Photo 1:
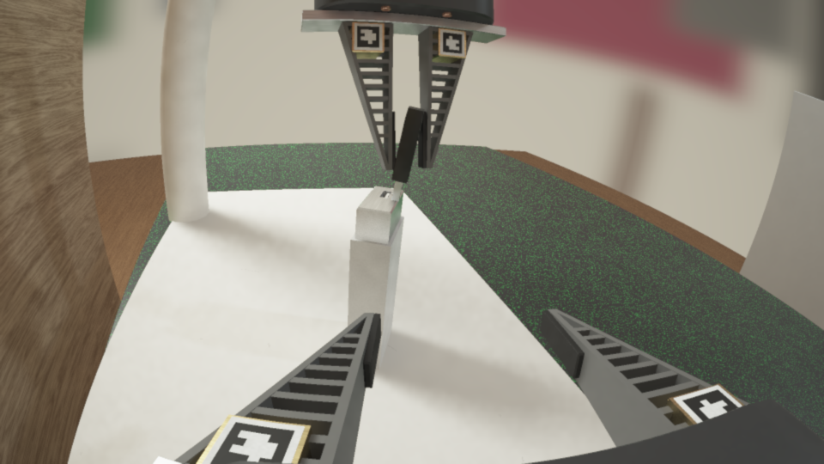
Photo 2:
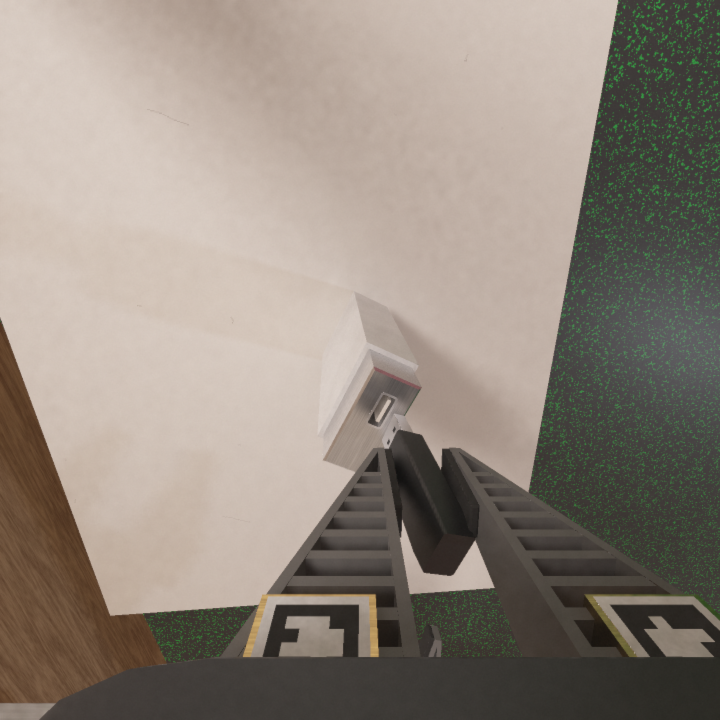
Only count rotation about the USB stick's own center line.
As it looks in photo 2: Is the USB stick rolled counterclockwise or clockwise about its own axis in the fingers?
clockwise

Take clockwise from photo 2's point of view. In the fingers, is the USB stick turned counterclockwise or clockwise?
clockwise

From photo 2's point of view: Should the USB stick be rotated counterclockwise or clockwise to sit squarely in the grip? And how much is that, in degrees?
21° counterclockwise
